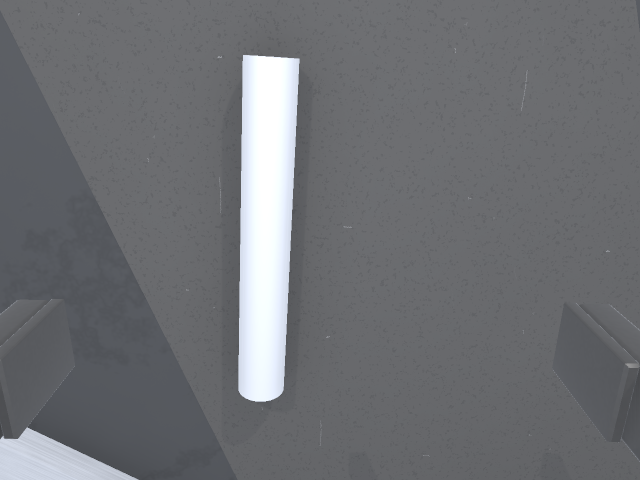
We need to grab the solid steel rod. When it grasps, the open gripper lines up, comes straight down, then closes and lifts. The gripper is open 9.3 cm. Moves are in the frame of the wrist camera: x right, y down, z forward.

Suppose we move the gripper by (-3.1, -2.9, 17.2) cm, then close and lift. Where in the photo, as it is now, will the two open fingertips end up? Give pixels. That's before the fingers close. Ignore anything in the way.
(169, 218) and (348, 220)

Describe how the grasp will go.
It's held firmly, and lifts cleanly.

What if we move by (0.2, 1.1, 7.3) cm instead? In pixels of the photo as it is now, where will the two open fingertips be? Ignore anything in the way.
(181, 325) and (461, 327)

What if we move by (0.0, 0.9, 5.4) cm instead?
(158, 329) and (474, 332)

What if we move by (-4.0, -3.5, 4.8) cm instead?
(11, 178) and (340, 181)

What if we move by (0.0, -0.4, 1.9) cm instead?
(110, 301) and (519, 304)

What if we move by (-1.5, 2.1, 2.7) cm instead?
(62, 399) and (444, 401)

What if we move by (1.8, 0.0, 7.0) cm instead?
(228, 294) and (514, 296)

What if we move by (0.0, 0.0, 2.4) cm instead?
(119, 314) and (511, 317)
